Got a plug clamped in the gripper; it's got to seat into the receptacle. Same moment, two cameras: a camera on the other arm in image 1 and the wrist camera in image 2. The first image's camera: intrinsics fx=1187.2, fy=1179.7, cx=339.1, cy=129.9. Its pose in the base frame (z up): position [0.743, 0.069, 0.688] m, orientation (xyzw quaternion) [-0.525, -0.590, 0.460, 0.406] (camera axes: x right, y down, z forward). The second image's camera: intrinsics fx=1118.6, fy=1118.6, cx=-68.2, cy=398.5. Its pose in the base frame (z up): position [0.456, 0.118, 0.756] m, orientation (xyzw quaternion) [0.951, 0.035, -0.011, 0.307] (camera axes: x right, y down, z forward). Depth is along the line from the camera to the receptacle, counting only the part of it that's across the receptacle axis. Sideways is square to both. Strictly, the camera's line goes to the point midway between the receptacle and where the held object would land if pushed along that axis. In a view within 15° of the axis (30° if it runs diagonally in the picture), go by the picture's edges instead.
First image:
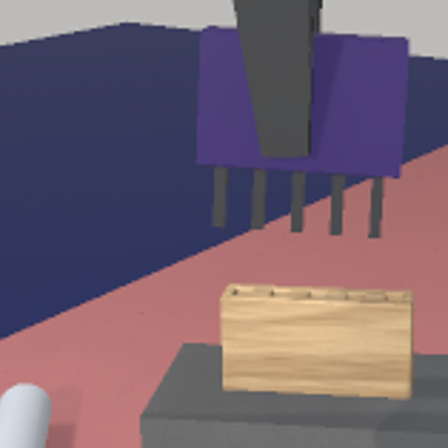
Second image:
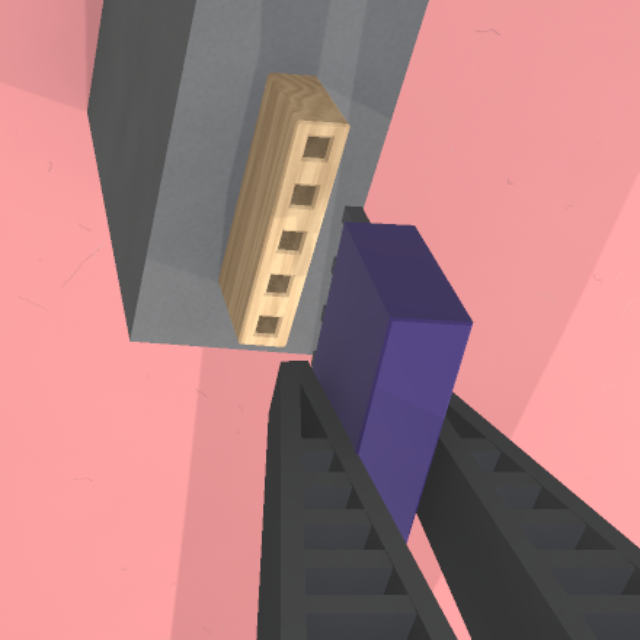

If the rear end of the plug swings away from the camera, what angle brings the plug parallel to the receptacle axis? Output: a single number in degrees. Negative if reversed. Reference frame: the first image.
-4
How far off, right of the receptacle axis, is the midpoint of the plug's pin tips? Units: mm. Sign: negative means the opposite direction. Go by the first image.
-4.2
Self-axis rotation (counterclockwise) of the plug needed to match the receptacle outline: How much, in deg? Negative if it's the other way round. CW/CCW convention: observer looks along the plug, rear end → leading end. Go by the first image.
-3
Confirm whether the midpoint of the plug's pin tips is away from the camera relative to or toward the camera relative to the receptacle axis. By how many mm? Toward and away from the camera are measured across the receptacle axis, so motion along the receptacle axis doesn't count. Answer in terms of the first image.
3.0 mm toward
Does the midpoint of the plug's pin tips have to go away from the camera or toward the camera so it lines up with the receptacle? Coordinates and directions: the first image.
away
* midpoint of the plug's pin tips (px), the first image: (296, 231)
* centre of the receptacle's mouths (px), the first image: (317, 294)
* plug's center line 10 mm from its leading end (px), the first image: (299, 183)
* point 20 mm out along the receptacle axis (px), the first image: (316, 204)
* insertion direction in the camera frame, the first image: [0.01, 0.97, 0.25]
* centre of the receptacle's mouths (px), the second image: (291, 242)
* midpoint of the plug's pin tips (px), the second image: (330, 312)
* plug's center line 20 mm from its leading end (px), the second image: (356, 380)
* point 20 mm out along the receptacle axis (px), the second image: (320, 306)
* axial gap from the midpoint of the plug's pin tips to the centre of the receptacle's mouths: 15.1 mm
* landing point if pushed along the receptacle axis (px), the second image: (307, 264)
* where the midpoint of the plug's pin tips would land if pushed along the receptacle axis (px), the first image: (297, 299)
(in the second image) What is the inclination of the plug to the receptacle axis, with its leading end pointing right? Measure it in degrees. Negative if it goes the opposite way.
2
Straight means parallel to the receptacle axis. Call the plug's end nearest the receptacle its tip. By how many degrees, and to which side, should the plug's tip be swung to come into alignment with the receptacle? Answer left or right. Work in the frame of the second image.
2 degrees, left
